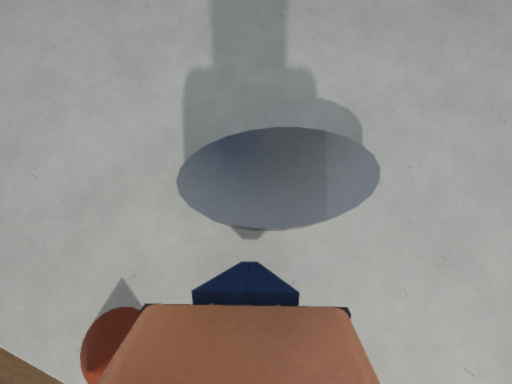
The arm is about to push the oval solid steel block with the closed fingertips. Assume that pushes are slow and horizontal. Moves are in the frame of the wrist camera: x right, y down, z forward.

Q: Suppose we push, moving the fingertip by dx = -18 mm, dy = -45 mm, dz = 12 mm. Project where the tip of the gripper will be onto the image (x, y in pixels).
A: [227, 203]

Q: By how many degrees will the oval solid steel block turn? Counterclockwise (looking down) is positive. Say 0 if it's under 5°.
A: -15

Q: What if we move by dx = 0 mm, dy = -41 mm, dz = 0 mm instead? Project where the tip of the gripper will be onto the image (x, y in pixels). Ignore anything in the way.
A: [249, 210]
